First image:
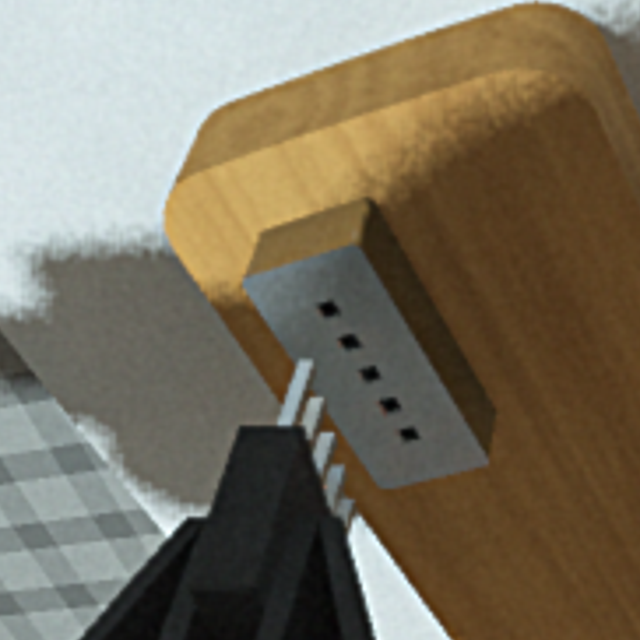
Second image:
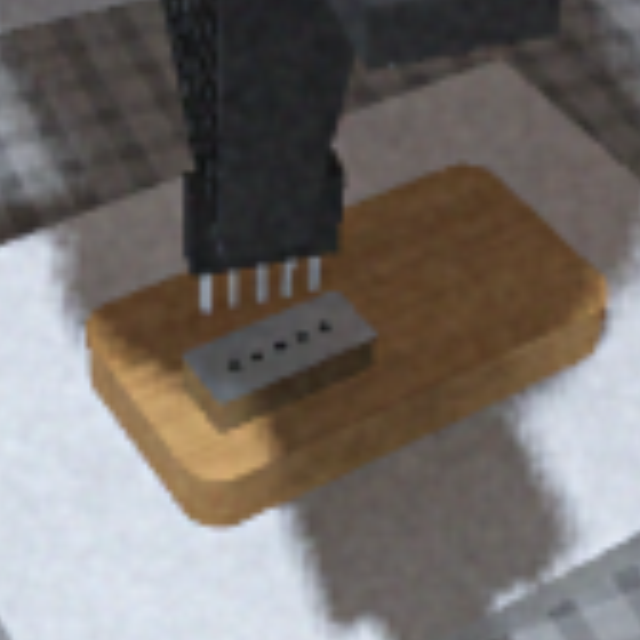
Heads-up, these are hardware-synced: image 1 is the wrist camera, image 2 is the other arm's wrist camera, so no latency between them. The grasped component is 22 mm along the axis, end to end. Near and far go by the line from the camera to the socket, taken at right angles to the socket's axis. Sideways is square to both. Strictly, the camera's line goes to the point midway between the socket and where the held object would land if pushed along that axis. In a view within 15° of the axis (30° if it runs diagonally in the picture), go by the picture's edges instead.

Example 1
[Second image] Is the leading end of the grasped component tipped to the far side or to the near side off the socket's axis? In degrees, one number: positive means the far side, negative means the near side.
2.2

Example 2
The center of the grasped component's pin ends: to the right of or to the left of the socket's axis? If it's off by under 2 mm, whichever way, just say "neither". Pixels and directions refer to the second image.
left

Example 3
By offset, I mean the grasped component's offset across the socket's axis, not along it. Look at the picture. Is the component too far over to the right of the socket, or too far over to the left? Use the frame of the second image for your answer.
left

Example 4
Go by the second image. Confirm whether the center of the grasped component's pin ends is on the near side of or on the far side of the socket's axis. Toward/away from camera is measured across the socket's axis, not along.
near side

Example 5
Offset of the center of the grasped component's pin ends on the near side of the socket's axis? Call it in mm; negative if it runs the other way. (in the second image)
2

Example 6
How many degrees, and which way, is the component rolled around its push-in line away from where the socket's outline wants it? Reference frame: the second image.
16.3° clockwise.
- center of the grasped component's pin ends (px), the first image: (328, 437)
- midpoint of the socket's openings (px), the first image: (369, 375)
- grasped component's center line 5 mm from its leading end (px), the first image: (313, 487)
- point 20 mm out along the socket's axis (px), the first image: (323, 572)
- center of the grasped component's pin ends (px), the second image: (259, 298)
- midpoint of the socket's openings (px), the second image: (280, 345)
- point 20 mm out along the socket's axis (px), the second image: (284, 231)
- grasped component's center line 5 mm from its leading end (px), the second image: (260, 270)
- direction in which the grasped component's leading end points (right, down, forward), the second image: [-0.01, 0.63, 0.77]
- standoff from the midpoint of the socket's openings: 10 mm
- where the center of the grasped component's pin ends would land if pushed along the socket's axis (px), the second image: (257, 353)
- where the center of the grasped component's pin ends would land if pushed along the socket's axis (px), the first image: (352, 345)
